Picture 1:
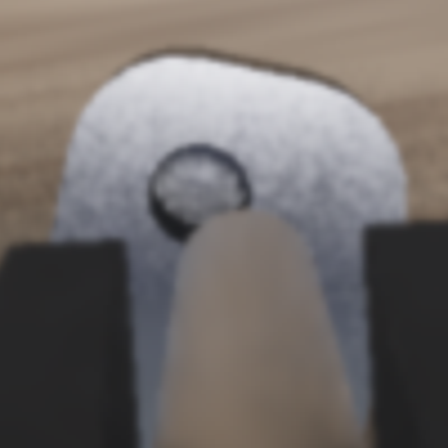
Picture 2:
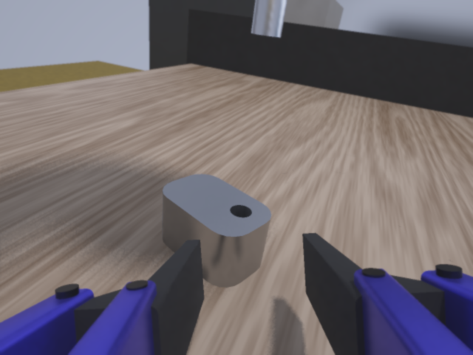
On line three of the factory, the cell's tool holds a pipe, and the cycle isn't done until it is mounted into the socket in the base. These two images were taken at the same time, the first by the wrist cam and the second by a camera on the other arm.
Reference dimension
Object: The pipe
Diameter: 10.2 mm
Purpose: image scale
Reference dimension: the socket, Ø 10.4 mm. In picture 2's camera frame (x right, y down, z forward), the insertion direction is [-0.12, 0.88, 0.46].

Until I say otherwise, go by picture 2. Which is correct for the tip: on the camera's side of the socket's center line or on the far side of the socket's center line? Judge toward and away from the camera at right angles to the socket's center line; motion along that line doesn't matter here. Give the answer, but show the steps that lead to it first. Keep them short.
Tip at [266, 35], socket at [240, 211]
Gap along the axis ≈ 74.9 mm
Pushed straight in, it lands at [238, 215]
Its miss has a component of 5.2 px towards the camera
Scale that way ≈ 1.23 px/mm
Offset = 5.2 / 1.23 = 4.2 mm
Answer: camera's side
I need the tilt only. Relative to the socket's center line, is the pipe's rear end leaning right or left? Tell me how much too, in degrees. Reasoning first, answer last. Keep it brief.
Tip at [266, 35]
10 mm back along its center line: [271, 1]
If it were straight, that would be at [271, 1]
The difference has a component of 0.0 px right
At about 3.08 px/mm, that's 0.0 / 3.08 = 0.0 mm
Its rear end leans asin(0.0 / 10) = 0° that way
Answer: 0°
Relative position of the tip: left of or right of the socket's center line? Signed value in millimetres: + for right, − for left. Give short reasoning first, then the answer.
Tip at [266, 35], socket at [240, 211]
Gap along the axis ≈ 74.9 mm
Pushed straight in, it lands at [238, 215]
Its miss has a component of 1.7 px left
Scale that way ≈ 2.18 px/mm
Offset = 1.7 / 2.18 = 0.8 mm
Answer: -0.8
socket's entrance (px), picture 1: [199, 195]
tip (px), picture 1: [246, 280]
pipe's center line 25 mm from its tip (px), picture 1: [250, 331]
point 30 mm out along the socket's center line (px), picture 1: [196, 228]
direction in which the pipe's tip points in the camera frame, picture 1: [0.04, 0.08, 1.00]
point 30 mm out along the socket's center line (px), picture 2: [250, 151]
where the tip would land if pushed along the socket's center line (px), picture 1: [240, 183]
